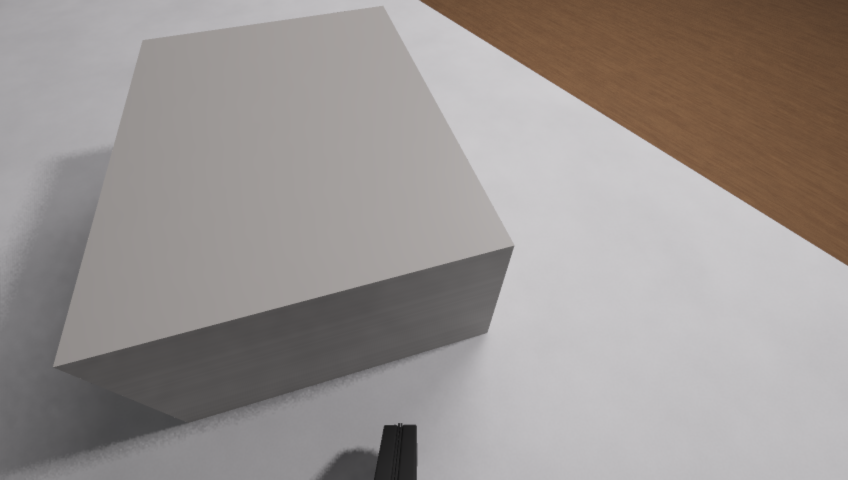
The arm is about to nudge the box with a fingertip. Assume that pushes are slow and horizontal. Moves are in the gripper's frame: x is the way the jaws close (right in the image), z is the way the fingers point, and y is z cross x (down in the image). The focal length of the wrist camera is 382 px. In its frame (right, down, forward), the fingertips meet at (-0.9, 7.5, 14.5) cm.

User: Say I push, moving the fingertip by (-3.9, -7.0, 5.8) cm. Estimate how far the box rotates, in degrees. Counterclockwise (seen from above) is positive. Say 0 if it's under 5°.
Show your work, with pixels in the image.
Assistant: The push goes from (400, 438) to (328, 246).
In the image, it goes mostly up.
The center of mass is at (303, 176). Projected to the push's height, it's at (314, 207).
The push's line passes through the center of mass.
Pushing up, through the center of mass, slides it with almost no turn.
Answer: 0

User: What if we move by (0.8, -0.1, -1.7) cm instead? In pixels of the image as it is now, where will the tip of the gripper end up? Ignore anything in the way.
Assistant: (422, 462)
